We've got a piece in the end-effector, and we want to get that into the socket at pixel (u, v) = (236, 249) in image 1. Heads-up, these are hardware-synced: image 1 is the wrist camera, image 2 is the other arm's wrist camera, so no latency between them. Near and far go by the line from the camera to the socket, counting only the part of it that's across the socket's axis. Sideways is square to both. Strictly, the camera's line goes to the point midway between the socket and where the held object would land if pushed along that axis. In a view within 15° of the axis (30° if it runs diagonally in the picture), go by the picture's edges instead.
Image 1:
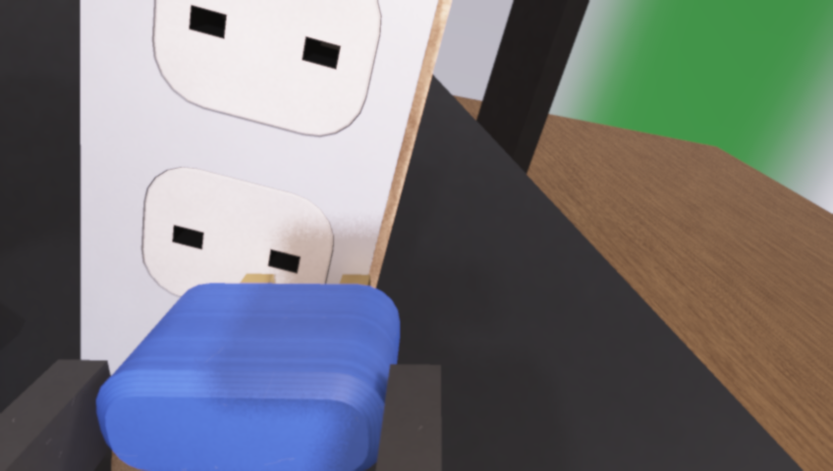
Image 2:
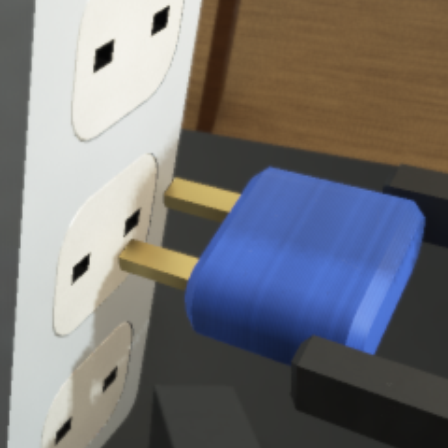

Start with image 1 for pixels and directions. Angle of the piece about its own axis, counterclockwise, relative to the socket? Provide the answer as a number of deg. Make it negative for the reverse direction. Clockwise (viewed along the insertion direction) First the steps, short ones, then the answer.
Across its tip, its midline runs from (247, 280) to (370, 281)
Matched to the socket, that would run from (248, 265) to (369, 295)
So it's rolled about 15° counterclockwise
Answer: 15
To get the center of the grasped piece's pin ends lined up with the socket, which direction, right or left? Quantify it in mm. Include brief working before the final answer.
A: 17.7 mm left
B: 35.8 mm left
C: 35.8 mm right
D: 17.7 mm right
Tip at (309, 281), socket at (236, 249)
Gap along the axis ≈ 0.7 mm
Pushed straight in, it lands at (309, 279)
Its miss has a component of 78.9 px right
Scale that way ≈ 4.47 px/mm
Offset = 78.9 / 4.47 = 17.7 mm
Answer: A
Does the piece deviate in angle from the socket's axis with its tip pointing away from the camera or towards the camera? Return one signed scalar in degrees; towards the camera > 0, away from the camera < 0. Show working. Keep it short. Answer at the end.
Tip at (309, 281)
50 mm back along its center line: (244, 421)
If it were straight, that would be at (238, 444)
The difference has a component of 22.9 px towards the camera
At about 4.79 px/mm, that's 22.9 / 4.79 = 4.8 mm
Its tail end leans asin(4.8 / 50) = 6° that way, so its tip points away from the camera
Answer: -6
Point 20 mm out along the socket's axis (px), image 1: (202, 296)
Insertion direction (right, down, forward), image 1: [0.06, -0.45, 0.89]
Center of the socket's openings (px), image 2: (107, 244)
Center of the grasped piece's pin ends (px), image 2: (146, 221)
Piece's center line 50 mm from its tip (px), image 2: (375, 288)
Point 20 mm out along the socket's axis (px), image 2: (193, 279)
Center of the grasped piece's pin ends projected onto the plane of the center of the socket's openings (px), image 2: (144, 220)
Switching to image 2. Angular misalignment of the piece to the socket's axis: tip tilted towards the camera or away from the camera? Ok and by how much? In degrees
Away, 3°
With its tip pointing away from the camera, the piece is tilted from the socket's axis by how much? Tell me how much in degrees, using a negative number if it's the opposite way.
3
